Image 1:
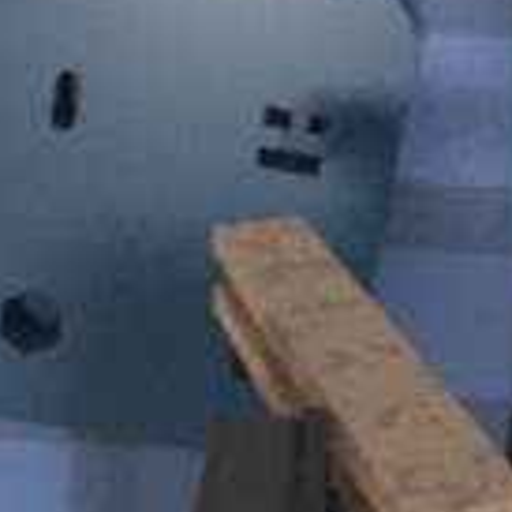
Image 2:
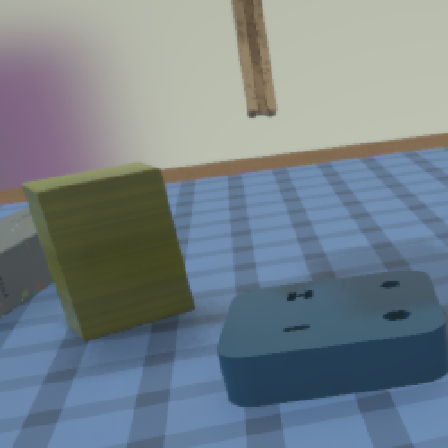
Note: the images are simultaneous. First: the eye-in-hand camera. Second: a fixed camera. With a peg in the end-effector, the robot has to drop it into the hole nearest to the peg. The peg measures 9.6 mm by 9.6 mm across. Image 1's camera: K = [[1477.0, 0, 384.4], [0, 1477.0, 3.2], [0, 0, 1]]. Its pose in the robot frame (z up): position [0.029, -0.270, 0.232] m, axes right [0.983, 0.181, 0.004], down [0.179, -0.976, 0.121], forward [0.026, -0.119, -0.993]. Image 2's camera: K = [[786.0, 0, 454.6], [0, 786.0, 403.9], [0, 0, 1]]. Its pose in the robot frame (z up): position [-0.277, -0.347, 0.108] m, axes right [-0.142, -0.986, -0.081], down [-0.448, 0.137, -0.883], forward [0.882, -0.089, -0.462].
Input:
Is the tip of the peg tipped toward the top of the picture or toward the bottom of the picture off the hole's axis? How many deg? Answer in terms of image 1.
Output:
4° up

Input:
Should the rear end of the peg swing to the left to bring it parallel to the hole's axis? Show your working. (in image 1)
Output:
Tip at (257, 261)
50 mm back along its center line: (411, 485)
If it were straight, that would be at (202, 457)
The difference has a component of 206.9 px to the right
At about 13.13 px/mm, that's 206.9 / 13.13 = 15.8 mm
Its rear end leans asin(15.8 / 50) = 18° that way, so its tip points to the left
Answer: yes

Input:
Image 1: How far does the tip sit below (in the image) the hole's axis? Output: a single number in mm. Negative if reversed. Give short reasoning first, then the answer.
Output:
Tip at (257, 261), hole at (292, 141)
Gap along the axis ≈ 67.9 mm
Pushed straight in, it lands at (293, 132)
Its miss has a component of 9.2 px toward the top of the picture
Scale that way ≈ 6.36 px/mm
Offset = 9.2 / 6.36 = 1.4 mm
Answer: -1.4

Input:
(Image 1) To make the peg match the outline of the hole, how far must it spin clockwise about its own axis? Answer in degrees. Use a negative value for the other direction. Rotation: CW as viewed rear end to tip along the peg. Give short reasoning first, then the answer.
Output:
Across its tip, its midline runs from (218, 265) to (294, 257)
Matched to the hole, that would run from (219, 259) to (294, 264)
So it's rolled about 10° anticlockwise
Answer: 10
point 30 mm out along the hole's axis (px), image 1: (279, 189)
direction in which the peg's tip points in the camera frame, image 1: [-0.32, -0.18, 0.93]
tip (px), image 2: (262, 114)
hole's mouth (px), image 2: (299, 295)
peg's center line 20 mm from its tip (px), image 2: (254, 55)
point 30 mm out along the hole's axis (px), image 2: (286, 220)
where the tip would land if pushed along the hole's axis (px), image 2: (296, 296)

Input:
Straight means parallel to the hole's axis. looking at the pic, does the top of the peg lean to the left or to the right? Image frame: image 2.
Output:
right

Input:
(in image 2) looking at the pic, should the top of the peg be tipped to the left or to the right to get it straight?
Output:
left
